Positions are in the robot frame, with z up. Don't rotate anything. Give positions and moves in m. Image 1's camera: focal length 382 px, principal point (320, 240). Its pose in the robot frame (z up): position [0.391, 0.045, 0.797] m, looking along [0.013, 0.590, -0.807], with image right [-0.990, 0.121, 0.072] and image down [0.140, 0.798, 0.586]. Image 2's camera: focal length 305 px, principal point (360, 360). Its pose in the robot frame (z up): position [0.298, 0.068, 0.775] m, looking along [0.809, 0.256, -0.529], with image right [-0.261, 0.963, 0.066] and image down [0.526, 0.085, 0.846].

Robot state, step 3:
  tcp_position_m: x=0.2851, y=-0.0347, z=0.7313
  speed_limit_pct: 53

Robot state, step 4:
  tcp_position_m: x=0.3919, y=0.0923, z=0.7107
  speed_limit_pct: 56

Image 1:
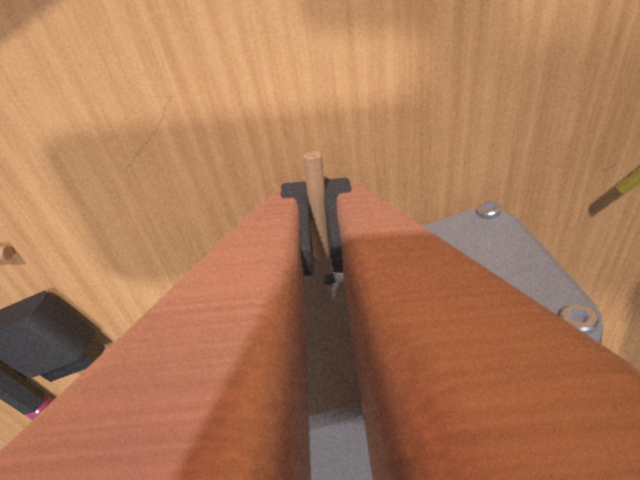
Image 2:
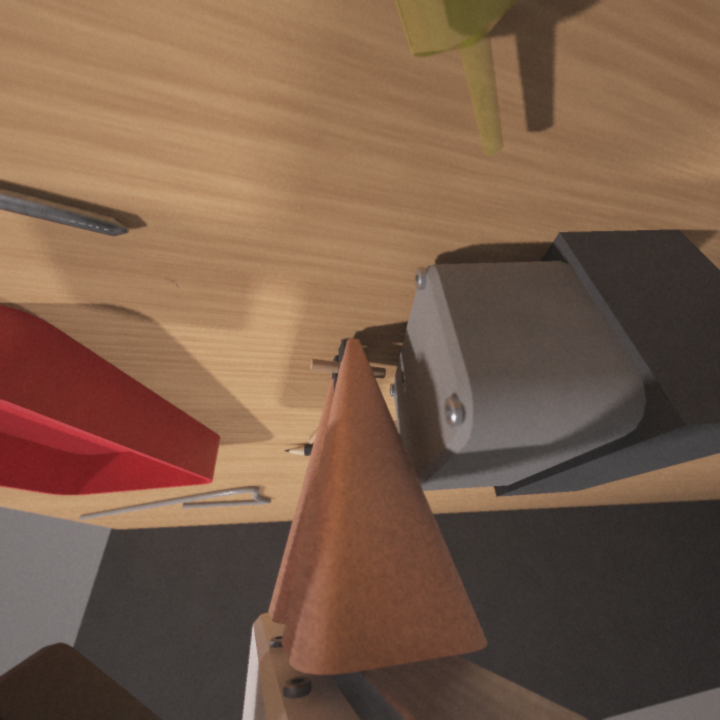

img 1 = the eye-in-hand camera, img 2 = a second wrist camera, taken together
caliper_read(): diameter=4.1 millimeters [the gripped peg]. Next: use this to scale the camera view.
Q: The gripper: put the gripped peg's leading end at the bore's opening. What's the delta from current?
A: x=-0.0016, y=0.0067, z=0.0018

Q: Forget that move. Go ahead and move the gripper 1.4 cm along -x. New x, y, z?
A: x=0.3779, y=0.0923, z=0.7107
